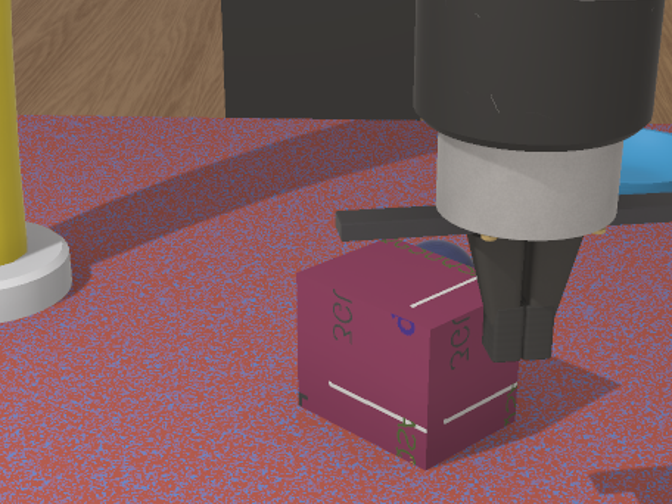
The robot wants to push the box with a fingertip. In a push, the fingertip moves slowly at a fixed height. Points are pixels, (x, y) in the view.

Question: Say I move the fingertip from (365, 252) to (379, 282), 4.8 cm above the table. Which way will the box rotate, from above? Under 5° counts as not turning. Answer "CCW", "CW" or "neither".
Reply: neither
